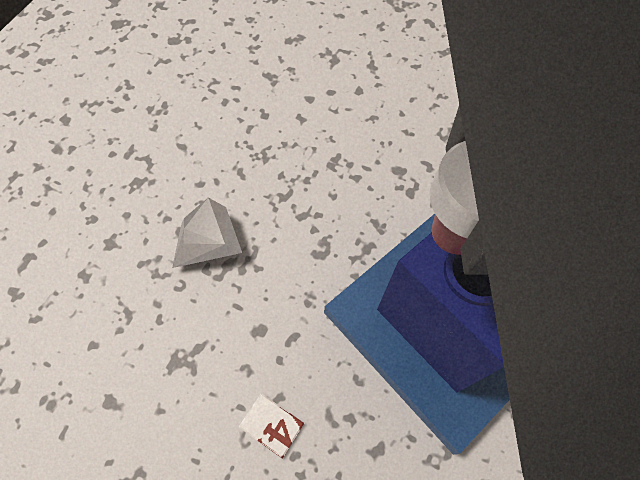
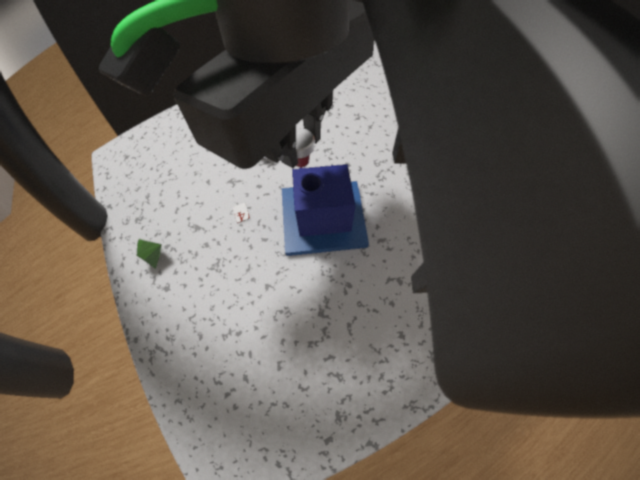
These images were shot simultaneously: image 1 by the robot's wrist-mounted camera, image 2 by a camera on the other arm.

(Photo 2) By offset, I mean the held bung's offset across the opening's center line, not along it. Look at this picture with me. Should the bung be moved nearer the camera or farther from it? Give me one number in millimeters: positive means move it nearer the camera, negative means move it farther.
+11.7 mm
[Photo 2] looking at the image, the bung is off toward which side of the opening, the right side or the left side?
the left side
